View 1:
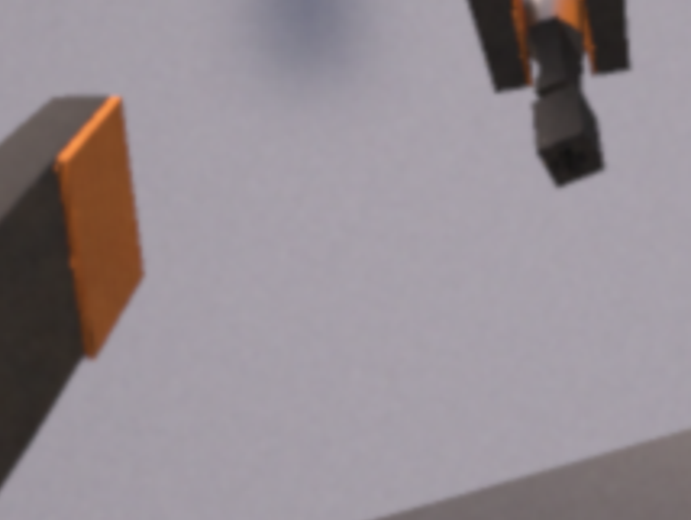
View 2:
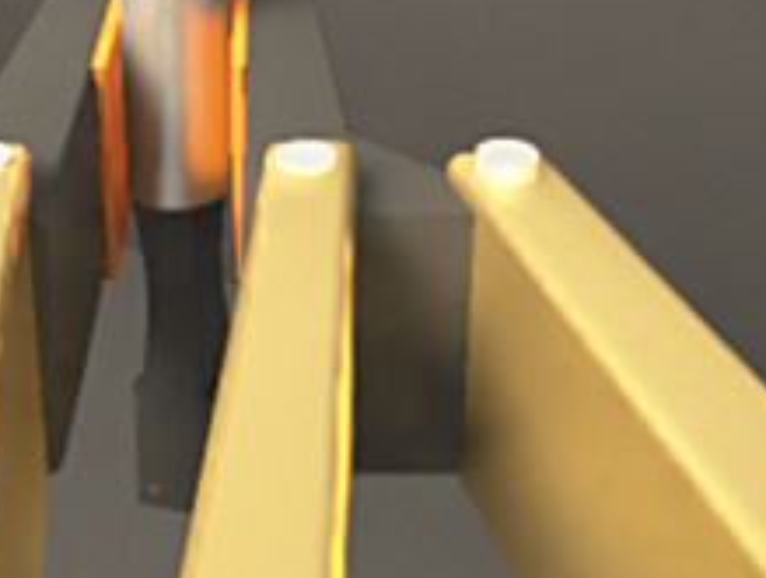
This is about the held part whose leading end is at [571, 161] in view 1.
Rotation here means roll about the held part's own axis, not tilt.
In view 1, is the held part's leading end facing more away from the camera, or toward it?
Toward
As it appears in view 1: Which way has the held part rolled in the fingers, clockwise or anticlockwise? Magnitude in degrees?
Anticlockwise, 16°
